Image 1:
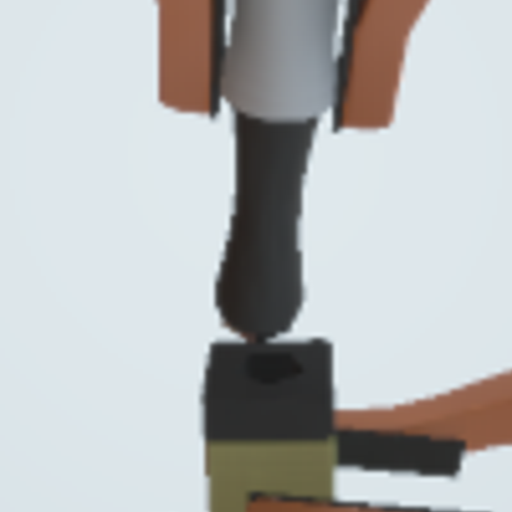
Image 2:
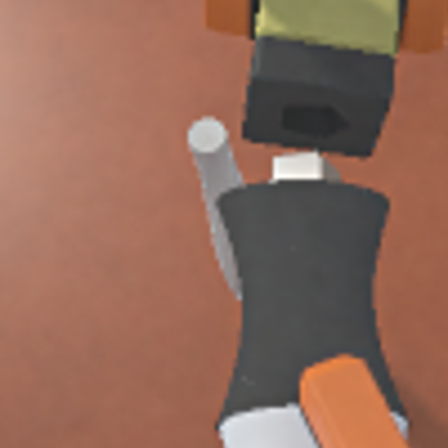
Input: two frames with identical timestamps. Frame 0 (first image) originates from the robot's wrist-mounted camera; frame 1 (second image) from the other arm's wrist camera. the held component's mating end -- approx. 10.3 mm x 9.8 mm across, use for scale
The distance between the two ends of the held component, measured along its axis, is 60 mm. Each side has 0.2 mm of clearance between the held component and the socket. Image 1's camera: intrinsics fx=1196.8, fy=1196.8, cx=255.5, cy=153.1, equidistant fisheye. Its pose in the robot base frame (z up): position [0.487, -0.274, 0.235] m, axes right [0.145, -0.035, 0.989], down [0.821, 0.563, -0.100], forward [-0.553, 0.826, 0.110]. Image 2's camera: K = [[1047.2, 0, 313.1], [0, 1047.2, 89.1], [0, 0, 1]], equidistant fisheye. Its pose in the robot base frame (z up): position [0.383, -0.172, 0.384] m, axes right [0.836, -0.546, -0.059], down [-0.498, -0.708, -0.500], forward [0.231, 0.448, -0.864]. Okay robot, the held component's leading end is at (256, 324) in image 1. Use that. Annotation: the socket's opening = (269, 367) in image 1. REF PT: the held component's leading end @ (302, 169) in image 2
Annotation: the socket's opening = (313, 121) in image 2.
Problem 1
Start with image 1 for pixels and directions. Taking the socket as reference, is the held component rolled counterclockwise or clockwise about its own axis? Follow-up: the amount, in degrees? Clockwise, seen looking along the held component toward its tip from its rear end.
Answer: 0°
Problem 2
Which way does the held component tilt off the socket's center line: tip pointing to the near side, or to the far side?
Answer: far side
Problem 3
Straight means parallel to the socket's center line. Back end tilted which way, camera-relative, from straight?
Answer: Toward the camera.
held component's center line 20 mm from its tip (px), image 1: (267, 205)
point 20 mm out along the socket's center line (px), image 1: (264, 244)
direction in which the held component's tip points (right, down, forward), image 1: [-0.08, 0.90, 0.42]
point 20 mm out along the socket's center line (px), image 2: (298, 251)
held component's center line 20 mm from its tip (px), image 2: (308, 298)
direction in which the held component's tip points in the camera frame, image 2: [-0.04, -0.80, 0.60]
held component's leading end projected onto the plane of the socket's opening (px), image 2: (307, 126)
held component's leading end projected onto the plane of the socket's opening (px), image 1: (258, 365)
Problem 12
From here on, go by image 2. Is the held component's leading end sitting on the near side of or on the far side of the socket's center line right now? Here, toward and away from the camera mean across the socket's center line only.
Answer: far side
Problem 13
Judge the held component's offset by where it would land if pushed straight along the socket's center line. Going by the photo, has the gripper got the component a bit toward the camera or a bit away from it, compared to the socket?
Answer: A bit away from the camera, 1.6 mm.
